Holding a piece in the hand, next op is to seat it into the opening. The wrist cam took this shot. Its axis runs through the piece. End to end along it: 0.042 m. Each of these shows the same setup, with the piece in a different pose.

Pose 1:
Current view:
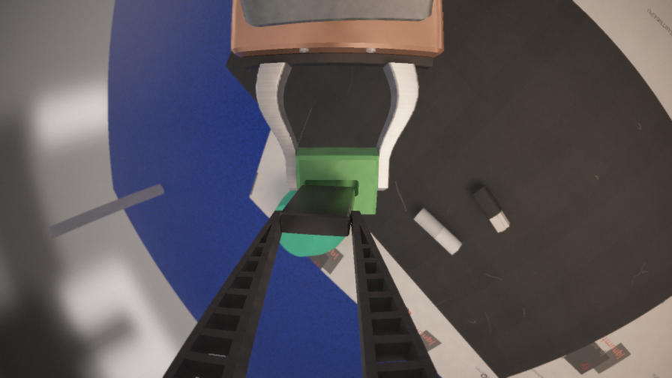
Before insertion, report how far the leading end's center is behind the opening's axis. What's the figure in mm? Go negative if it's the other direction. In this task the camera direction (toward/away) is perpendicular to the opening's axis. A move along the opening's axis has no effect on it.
+1

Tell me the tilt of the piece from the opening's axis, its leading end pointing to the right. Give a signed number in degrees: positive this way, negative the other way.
+7
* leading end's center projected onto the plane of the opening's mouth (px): [327, 190]
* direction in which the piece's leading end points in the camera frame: [0.11, -0.29, 0.95]

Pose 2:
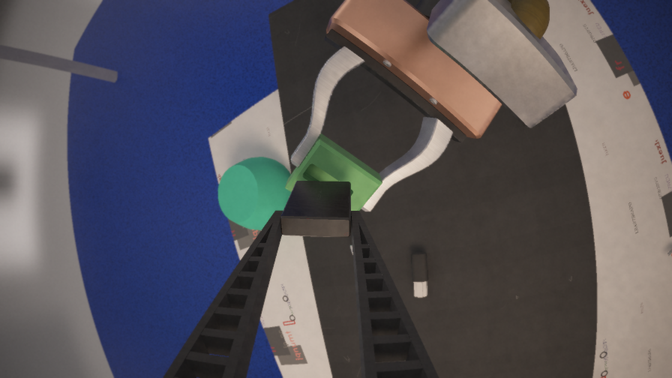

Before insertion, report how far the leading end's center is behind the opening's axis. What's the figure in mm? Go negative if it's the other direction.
-2

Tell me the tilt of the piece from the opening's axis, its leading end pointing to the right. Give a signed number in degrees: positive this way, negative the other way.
+3
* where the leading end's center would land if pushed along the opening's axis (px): [323, 181]
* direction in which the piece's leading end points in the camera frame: [0.04, -0.38, 0.92]

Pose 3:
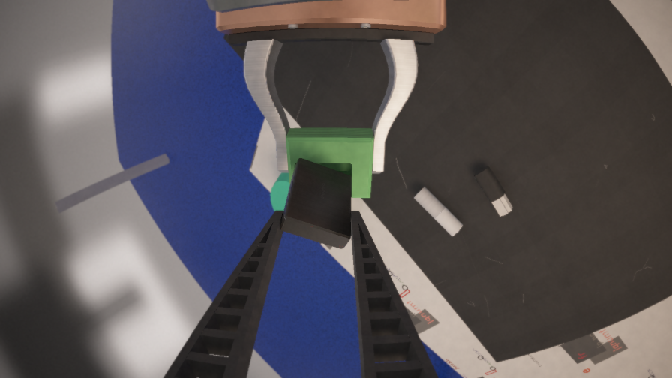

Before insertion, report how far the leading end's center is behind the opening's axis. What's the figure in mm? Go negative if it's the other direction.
0

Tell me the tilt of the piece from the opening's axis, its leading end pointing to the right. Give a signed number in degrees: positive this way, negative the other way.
0
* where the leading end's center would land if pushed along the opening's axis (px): [323, 171]
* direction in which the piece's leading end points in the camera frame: [0.05, -0.65, 0.76]

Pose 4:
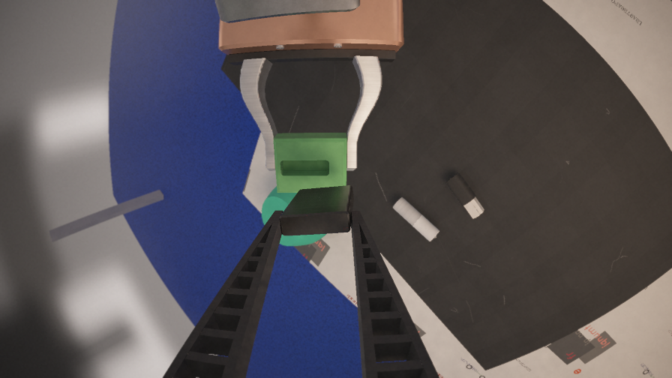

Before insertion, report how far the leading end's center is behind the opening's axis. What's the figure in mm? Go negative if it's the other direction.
+3

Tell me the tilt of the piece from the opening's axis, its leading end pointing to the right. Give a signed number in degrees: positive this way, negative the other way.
+7
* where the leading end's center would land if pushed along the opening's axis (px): [327, 176]
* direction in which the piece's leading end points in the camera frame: [0.09, -0.27, 0.96]

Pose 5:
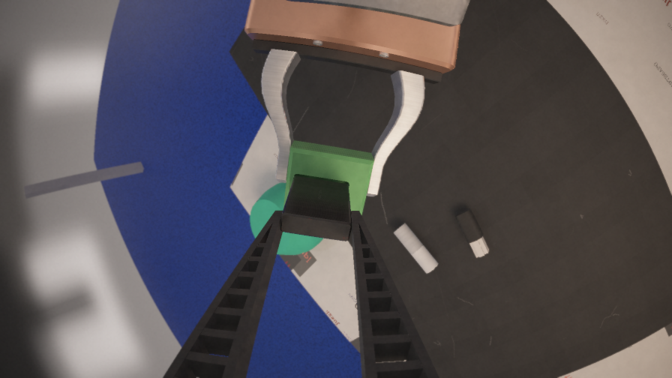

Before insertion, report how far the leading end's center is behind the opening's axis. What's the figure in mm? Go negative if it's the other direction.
0

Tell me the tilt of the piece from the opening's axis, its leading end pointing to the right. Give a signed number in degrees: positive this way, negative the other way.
0
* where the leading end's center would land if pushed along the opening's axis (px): [320, 186]
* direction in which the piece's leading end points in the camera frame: [0.00, -0.41, 0.91]

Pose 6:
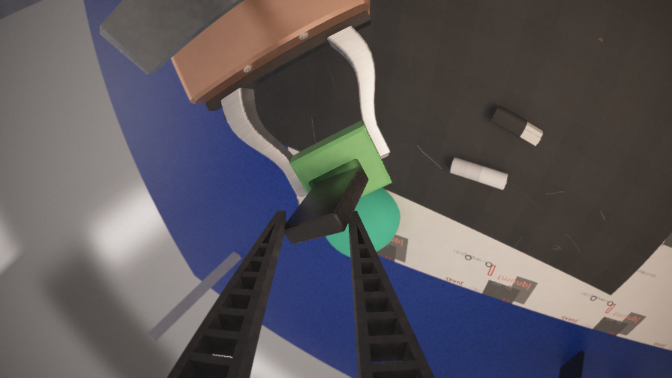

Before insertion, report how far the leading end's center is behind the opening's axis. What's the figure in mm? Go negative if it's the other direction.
0

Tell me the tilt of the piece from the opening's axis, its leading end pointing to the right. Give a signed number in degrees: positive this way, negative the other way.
+19
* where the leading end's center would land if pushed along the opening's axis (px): [341, 177]
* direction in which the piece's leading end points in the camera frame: [0.32, -0.51, 0.80]

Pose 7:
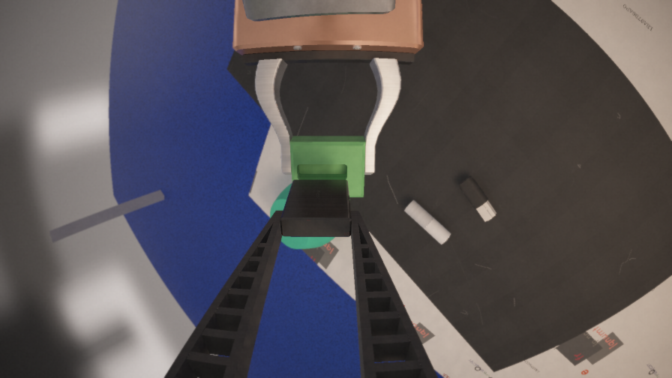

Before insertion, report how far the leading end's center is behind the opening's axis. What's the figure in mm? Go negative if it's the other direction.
0

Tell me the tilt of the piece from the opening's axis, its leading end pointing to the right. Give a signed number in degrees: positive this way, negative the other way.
0
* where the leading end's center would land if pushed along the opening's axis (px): [322, 172]
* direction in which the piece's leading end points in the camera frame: [0.00, -0.41, 0.91]

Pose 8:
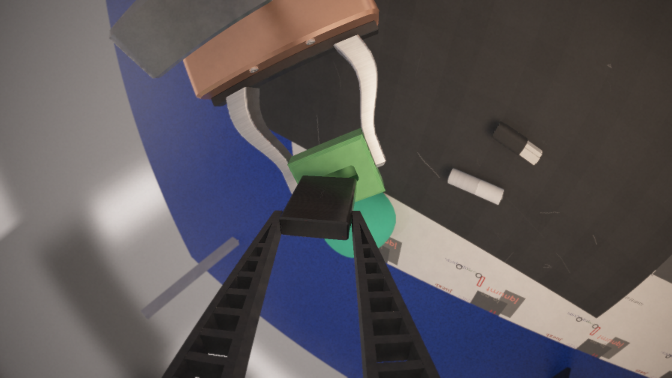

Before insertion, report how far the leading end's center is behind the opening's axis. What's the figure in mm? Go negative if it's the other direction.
-2

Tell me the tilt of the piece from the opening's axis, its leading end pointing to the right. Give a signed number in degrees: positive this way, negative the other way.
+5
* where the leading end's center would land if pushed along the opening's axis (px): [329, 178]
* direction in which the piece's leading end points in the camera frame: [0.14, -0.46, 0.88]
